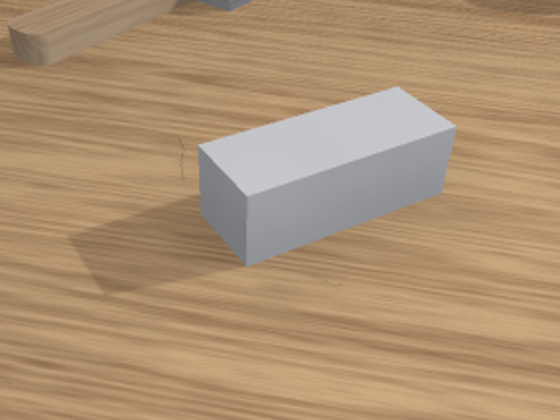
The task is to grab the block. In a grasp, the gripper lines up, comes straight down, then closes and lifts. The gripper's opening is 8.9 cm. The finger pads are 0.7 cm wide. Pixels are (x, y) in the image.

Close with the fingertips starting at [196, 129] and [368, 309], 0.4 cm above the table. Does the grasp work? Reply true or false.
true
